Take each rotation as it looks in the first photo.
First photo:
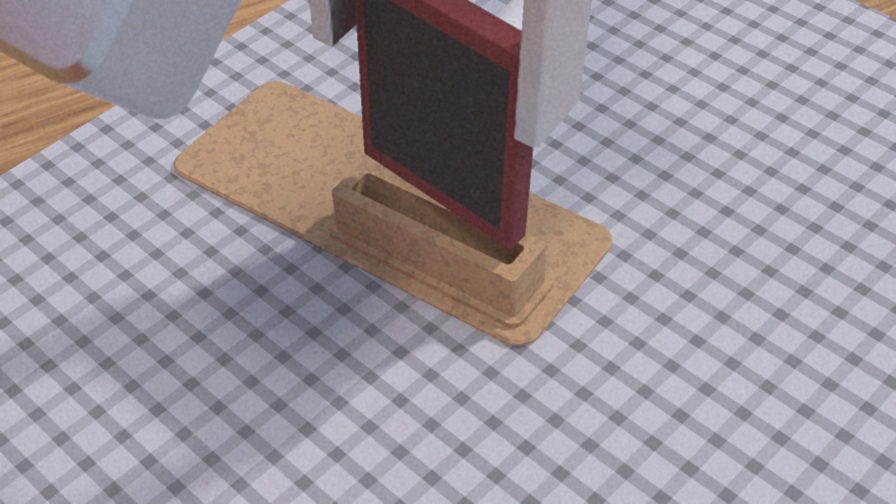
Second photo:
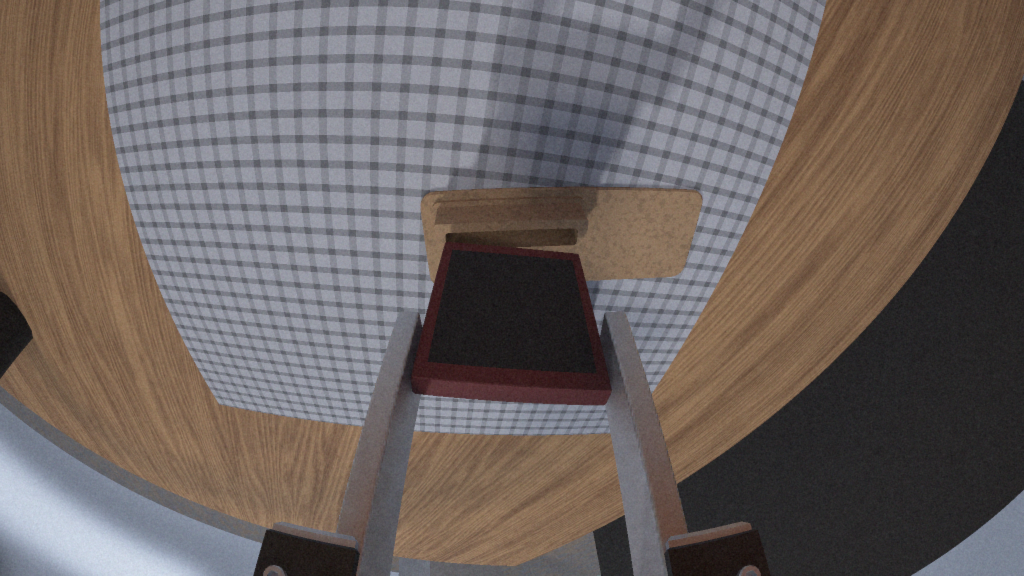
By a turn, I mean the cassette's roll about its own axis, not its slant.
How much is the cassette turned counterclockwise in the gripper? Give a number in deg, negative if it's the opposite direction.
-6
